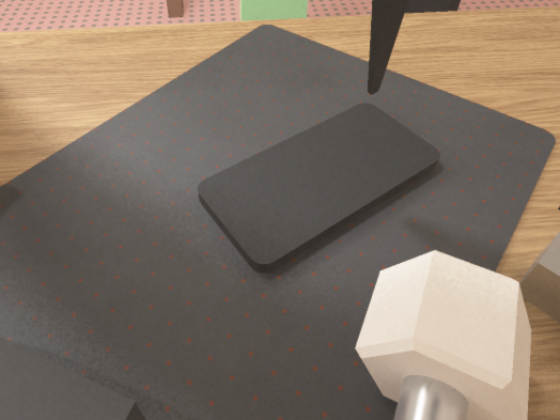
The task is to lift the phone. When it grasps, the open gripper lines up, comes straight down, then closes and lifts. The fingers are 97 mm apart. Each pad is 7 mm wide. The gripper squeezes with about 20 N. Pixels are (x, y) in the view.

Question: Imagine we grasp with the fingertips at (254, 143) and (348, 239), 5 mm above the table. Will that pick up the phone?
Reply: Yes.
